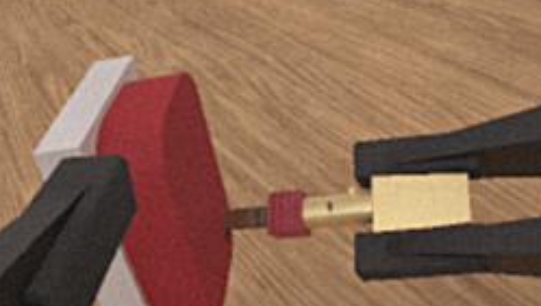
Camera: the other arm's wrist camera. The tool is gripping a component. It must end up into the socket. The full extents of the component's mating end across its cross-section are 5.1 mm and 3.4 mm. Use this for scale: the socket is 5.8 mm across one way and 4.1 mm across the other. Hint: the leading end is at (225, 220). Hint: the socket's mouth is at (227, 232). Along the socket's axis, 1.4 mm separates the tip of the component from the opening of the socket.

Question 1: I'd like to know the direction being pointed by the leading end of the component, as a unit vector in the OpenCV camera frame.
[-0.98, 0.09, 0.17]

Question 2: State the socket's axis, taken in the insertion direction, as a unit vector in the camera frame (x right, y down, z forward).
[-0.99, 0.12, 0.01]

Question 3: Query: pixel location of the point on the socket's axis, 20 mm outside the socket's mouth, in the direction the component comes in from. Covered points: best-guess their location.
(297, 224)

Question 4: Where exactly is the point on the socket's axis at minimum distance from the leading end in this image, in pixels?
(232, 232)

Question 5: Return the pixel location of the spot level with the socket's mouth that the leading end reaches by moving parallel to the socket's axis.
(220, 220)

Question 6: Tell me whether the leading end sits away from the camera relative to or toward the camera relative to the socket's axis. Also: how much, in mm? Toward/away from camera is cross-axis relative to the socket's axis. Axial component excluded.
Can't tell exactly from this view: probably between 11 mm toward and 1 mm away. A closer look or another angle would help.

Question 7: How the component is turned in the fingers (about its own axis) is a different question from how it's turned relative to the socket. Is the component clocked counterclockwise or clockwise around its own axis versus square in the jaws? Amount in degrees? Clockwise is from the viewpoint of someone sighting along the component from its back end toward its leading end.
Can't tell exactly from this view: somewhere between 0.0° and 54.0° counterclockwise. I'd look again from closer, or from another side.

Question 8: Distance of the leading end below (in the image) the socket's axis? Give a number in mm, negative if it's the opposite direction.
-3

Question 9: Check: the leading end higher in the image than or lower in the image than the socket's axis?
higher

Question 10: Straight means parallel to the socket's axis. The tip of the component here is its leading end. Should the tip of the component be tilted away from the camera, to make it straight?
No

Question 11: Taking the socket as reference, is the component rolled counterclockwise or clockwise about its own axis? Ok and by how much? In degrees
Hard to tell from this view: probably between 19.0° counterclockwise and 73.0° counterclockwise. A closer look or another angle would help.
